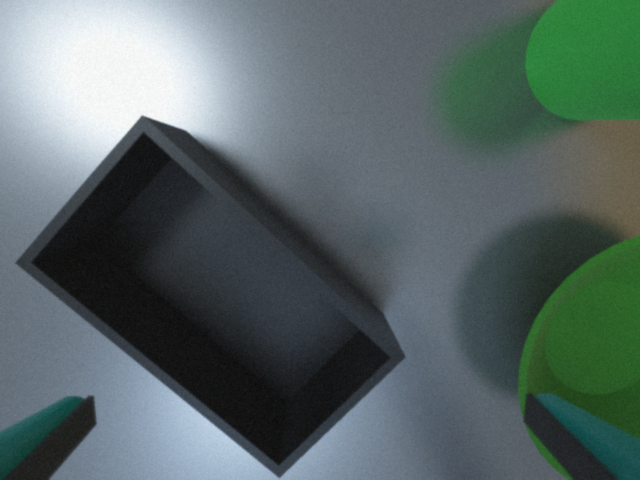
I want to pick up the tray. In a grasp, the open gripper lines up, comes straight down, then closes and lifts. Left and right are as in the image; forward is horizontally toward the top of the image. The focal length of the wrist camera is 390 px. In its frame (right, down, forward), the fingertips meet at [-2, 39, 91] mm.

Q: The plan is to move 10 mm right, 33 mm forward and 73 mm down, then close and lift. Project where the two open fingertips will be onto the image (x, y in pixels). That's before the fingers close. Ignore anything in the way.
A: [212, 227] and [459, 227]

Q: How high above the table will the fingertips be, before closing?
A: 29 mm

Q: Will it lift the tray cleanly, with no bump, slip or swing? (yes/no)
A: yes
